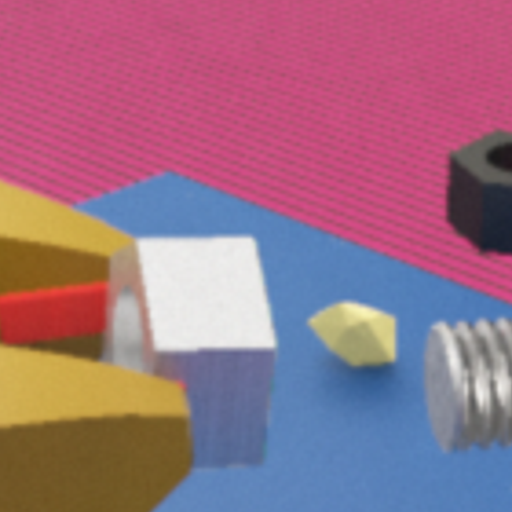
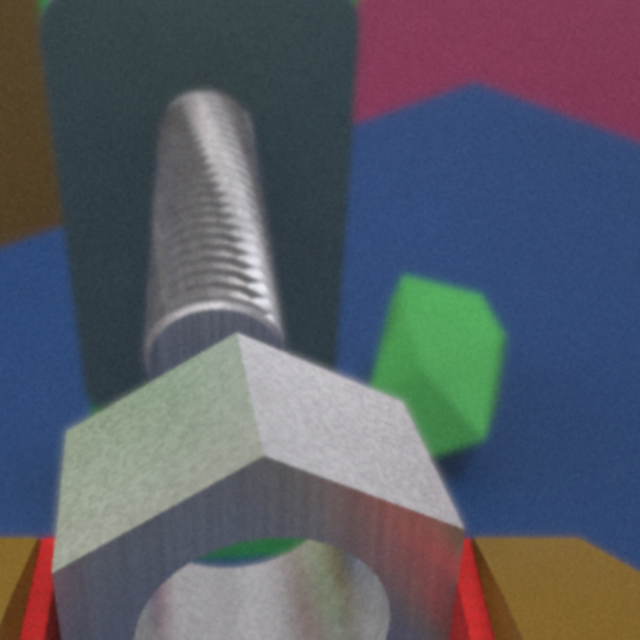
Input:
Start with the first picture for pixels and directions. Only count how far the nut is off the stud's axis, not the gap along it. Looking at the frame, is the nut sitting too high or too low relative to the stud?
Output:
Too high

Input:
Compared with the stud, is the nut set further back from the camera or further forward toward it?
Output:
Further forward

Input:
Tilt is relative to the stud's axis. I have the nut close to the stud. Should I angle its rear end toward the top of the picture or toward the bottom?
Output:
Bottom

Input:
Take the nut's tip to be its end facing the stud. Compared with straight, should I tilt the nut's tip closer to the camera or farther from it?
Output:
Closer to the camera.
